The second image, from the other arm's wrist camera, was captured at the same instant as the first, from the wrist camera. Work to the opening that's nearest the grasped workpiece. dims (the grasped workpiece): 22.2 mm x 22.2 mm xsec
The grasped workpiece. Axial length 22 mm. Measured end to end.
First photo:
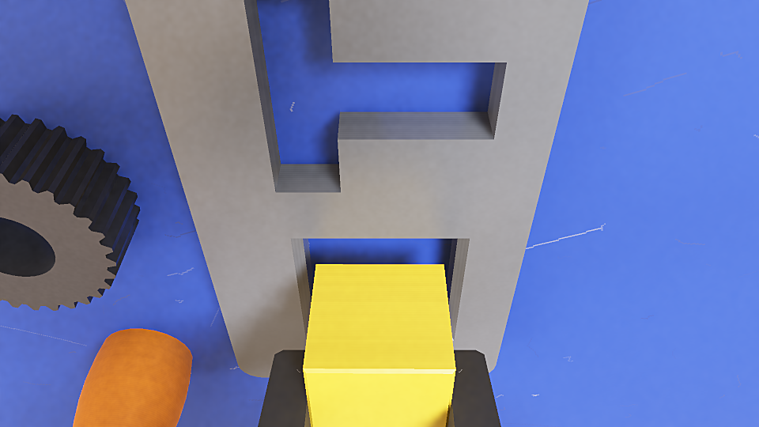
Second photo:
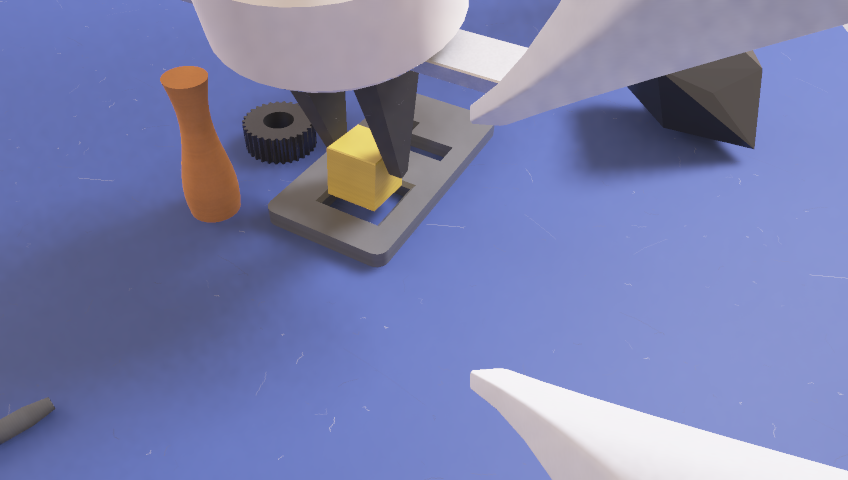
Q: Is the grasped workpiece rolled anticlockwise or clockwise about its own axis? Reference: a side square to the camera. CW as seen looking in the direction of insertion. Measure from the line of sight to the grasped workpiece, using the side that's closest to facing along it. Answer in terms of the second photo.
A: Clockwise
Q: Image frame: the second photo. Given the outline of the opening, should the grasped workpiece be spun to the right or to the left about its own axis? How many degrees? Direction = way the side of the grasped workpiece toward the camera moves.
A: 0°
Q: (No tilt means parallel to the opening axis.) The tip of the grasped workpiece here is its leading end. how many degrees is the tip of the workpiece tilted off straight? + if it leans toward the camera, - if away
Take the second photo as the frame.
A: +4°
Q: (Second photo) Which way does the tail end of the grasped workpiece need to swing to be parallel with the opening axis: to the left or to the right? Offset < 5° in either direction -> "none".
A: none
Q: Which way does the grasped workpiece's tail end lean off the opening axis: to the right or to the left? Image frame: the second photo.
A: Right
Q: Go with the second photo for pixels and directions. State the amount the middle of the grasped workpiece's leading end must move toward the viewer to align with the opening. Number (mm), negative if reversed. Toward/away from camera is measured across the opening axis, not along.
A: -0.6
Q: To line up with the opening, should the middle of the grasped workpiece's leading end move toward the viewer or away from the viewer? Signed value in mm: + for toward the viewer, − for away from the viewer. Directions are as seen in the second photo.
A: -0.6
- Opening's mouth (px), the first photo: [380, 294]
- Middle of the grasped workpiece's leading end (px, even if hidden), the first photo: [379, 305]
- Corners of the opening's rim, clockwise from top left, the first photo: [301, 245], [458, 245], [446, 335], [313, 335]
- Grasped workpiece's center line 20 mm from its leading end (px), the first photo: [379, 399]
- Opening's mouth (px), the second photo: [366, 192]
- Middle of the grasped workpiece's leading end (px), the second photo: [365, 190]
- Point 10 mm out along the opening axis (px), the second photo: [366, 173]
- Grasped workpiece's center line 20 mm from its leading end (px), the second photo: [366, 148]
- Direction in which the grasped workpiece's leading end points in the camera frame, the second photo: [-0.07, 0.77, 0.64]
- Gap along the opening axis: 2.0 mm
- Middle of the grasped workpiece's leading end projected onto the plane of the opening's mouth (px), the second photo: [365, 193]
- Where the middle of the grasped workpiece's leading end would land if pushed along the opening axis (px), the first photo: [379, 296]
